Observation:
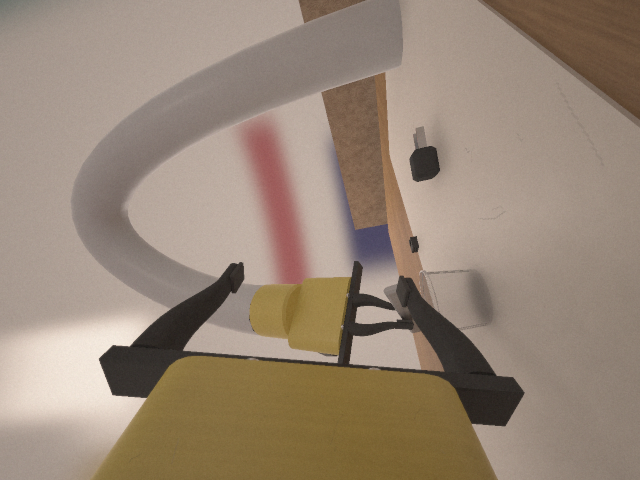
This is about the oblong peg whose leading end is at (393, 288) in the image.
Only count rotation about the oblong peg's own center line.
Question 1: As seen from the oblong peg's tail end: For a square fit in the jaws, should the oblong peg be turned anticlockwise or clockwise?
Anticlockwise

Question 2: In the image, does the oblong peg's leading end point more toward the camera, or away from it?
Toward

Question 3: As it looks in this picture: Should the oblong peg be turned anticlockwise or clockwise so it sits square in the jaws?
Clockwise

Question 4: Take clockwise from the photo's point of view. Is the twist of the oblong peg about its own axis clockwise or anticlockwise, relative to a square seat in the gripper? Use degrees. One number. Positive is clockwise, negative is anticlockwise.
-18
